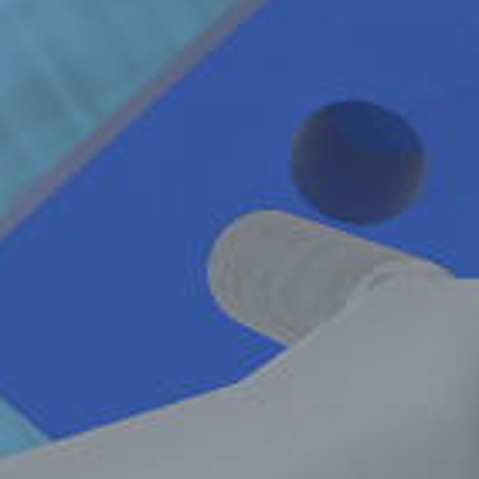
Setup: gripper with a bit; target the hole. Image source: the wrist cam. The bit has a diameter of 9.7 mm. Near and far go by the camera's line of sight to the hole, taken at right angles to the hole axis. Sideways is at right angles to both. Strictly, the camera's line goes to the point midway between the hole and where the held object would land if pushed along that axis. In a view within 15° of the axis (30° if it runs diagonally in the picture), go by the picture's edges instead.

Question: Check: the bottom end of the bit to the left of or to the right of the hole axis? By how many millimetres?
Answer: 4 mm left
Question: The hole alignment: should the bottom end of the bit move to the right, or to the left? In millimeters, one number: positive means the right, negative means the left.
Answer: +4
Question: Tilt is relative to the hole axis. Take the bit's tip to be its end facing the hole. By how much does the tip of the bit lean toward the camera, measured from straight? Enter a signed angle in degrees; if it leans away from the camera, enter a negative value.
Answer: -26°
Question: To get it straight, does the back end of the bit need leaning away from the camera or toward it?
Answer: Away from the camera
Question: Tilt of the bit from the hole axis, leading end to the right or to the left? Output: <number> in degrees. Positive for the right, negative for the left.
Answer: -19
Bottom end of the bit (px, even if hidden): [263, 267]
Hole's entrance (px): [357, 163]
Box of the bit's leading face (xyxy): [216, 220, 309, 313]
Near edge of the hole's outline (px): [382, 106]
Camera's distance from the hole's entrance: 20.5 cm
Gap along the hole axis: 25 mm
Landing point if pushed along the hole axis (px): [314, 157]
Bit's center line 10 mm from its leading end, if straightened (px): [238, 319]
